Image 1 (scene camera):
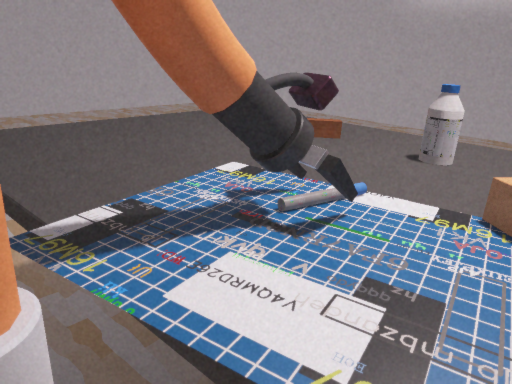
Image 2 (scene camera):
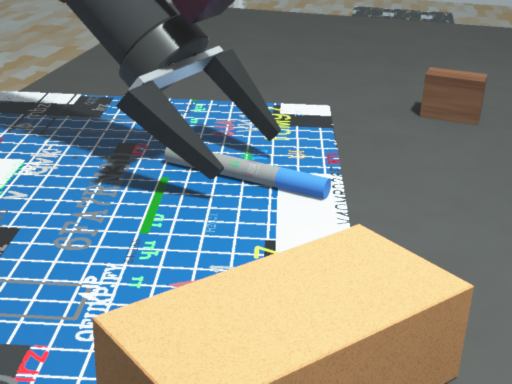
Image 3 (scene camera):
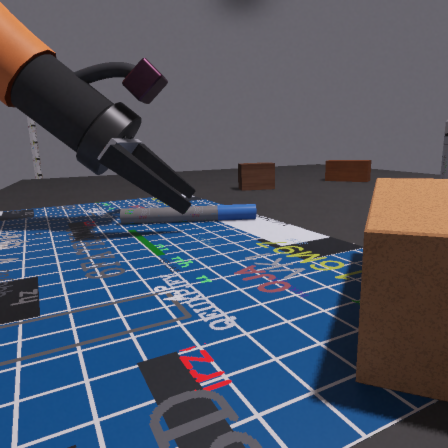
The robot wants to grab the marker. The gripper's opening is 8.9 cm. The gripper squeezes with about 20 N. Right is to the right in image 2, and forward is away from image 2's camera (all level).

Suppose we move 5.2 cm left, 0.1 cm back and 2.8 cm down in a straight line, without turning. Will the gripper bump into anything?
Yes.
